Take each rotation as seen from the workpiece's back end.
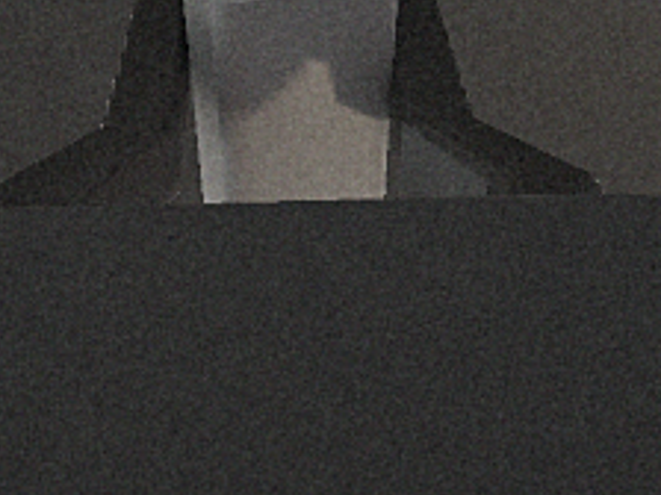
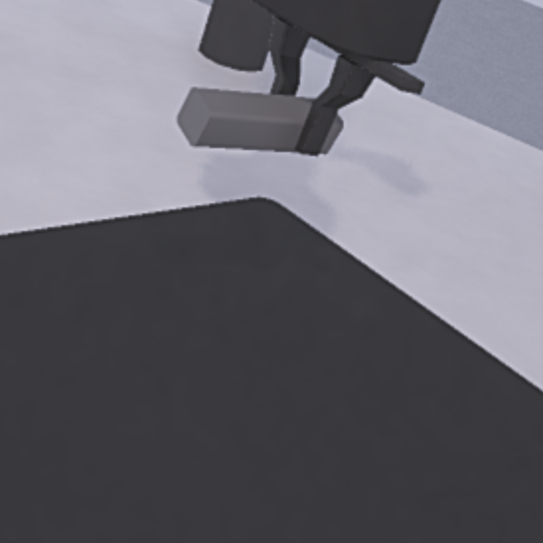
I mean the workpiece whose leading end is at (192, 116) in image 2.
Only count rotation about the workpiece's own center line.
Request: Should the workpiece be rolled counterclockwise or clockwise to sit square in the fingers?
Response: Clockwise
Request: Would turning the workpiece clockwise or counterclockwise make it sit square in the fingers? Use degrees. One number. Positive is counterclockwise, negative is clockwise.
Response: -16
